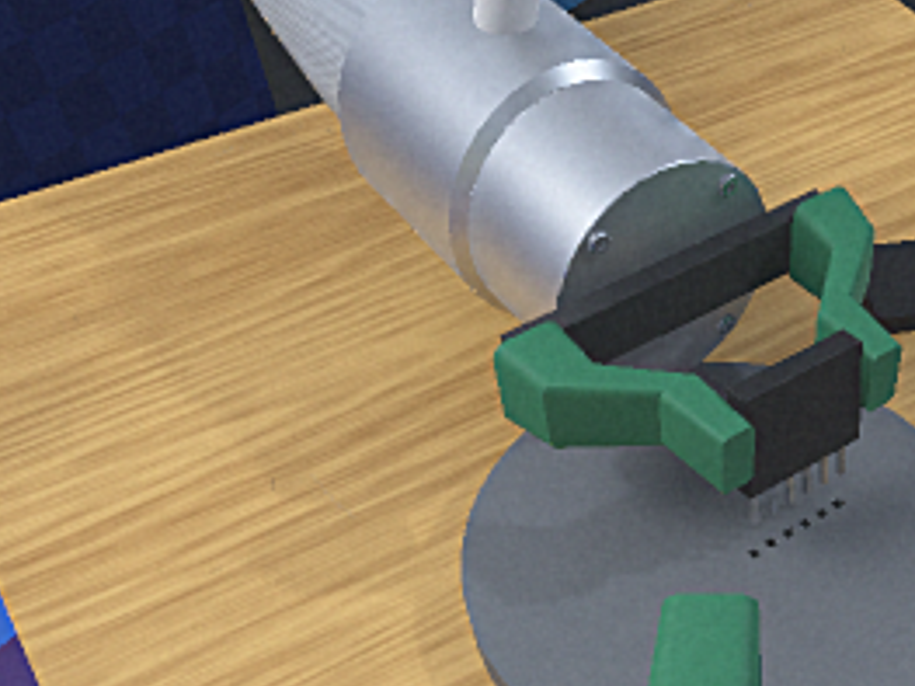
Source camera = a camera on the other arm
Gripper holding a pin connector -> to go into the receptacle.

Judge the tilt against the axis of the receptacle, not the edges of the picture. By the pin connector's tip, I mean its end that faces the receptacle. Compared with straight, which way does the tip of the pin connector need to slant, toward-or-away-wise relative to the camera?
Away from the camera
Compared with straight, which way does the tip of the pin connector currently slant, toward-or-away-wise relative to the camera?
Toward the camera
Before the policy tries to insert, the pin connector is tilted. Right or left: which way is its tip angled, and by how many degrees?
Right, 5 degrees
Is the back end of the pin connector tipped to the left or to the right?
left
